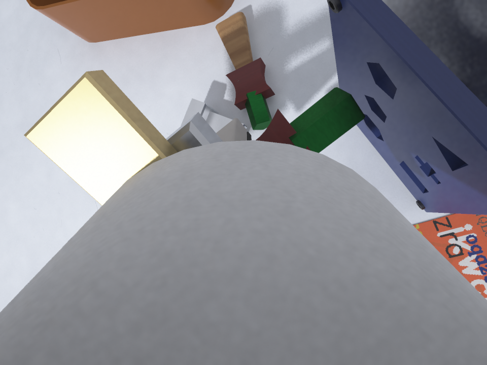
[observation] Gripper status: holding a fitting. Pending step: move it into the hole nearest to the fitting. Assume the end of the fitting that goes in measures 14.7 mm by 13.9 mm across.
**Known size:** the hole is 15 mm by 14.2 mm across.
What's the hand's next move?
Swing the fitting's rear end 2° toward the top of the picture and 5° further from the camera, pivoting on its tip. Roll it 15° anticlockwise, as seen from its rear end. Shift the fitting 0.5 mm toward the top of the picture and 1.6 mm nearer to the camera. Then push it straight in.
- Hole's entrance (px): [381, 79]
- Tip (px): [350, 104]
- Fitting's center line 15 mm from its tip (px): [313, 133]
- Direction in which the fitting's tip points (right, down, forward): [0.78, -0.61, -0.17]
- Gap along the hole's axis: 11.3 mm
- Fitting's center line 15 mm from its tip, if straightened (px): [312, 131]
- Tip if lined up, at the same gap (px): [350, 102]
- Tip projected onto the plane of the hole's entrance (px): [381, 82]
